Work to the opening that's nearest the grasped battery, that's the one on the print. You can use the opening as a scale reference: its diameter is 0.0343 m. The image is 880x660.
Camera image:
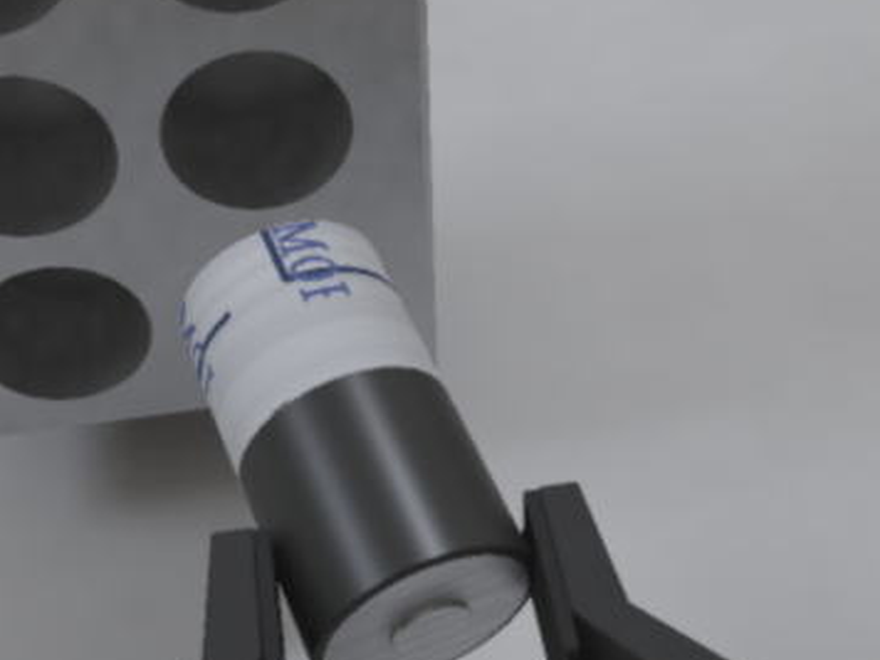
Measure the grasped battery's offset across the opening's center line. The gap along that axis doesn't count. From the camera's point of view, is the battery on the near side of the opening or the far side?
The far side.
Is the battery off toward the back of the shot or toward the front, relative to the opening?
Toward the back
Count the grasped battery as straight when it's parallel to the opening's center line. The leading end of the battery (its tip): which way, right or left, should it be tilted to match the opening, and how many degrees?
Right, 13°
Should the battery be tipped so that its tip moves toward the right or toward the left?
Its tip should move toward the right.
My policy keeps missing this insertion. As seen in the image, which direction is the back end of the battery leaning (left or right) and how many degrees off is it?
Right, 13 degrees
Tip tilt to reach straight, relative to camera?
10° away from the camera.
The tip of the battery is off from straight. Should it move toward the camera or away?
away
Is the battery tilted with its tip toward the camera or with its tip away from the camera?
It's tilted 10° with its tip toward the camera.
